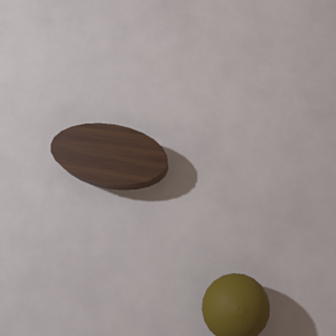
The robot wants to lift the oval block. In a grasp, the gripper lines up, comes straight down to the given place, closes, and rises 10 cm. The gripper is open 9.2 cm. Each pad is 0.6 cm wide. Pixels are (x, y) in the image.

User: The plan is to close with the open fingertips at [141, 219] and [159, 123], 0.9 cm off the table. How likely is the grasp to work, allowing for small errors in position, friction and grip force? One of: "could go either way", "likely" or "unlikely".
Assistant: could go either way
